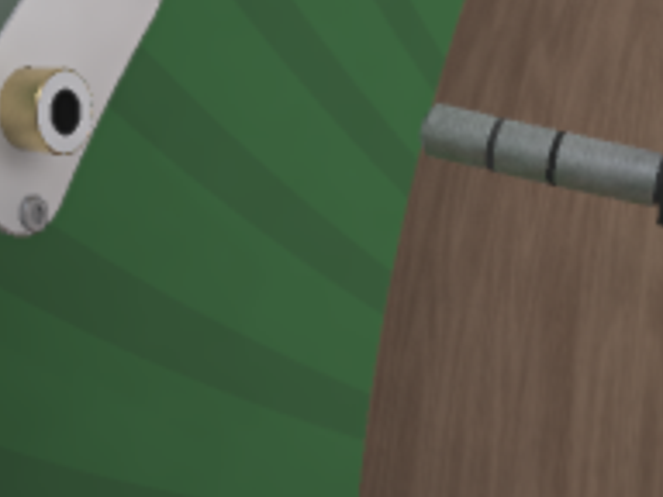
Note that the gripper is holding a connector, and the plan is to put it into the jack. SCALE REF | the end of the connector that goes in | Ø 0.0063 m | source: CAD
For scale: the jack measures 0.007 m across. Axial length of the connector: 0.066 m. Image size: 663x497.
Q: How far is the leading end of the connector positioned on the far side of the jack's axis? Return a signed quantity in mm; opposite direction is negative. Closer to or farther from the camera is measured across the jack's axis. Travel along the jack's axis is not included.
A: 4.0

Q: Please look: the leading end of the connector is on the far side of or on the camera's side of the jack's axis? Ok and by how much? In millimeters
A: far side, 4.0 mm

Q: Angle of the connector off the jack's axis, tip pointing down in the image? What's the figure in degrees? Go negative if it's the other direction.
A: -9

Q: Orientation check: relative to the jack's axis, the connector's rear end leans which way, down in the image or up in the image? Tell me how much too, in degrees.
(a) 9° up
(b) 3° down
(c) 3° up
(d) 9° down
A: d

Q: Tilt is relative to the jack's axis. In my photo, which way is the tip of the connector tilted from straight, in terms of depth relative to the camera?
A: Toward the camera

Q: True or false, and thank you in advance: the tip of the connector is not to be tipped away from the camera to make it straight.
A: False

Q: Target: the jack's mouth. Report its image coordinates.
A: (65, 112)

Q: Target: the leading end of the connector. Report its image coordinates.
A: (427, 128)

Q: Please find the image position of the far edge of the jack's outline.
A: (81, 113)

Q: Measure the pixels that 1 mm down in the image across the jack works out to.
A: 6.8

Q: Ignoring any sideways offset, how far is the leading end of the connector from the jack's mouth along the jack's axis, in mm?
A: 67.0 mm

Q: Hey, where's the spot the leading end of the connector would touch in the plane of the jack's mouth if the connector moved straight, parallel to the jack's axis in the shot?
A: (83, 105)

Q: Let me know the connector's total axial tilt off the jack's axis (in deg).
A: 11°
